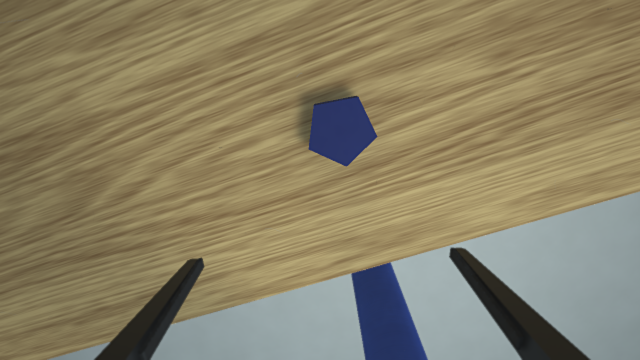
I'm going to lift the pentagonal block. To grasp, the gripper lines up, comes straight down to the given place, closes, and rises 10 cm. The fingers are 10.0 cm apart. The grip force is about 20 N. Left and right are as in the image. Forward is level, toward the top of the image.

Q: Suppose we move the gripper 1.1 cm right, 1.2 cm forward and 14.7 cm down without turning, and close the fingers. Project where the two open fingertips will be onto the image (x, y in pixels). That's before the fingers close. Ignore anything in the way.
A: (277, 144) and (391, 139)

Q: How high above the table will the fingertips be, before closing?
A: 0.5 cm

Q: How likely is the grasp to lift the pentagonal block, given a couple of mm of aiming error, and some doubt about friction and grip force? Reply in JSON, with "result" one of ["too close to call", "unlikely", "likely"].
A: {"result": "likely"}
